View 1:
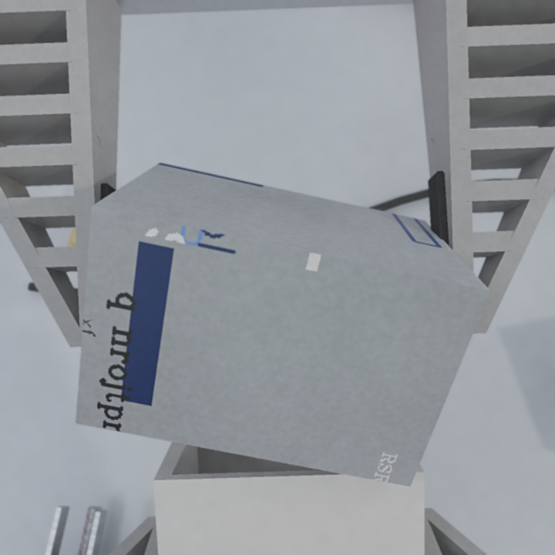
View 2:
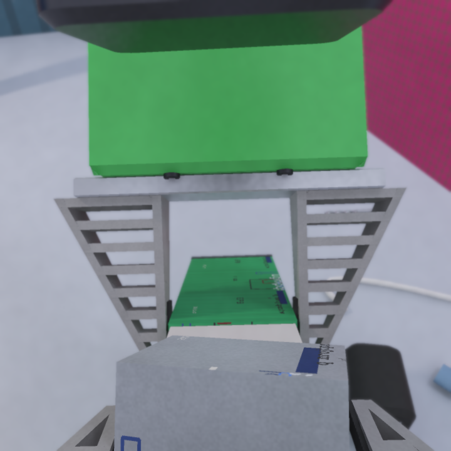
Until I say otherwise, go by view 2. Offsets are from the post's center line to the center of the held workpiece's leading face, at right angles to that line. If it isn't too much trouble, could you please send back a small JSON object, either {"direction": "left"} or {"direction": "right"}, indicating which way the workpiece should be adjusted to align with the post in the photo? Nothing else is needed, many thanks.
{"direction": "left"}
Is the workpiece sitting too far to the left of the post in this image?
No
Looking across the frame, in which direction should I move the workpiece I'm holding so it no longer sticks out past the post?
To the left.
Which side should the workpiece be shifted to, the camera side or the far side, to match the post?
The far side, 3 mm.
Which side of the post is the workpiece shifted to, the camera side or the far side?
The camera side, 3 mm.
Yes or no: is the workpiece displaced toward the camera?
Yes
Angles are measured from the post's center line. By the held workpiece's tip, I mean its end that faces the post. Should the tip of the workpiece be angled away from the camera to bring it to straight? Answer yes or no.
no
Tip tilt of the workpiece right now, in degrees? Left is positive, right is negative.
-13.7°
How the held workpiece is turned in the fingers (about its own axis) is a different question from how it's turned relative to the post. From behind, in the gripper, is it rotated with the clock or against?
with
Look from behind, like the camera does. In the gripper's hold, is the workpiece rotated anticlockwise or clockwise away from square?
It's rotated clockwise by 1.9 degrees.
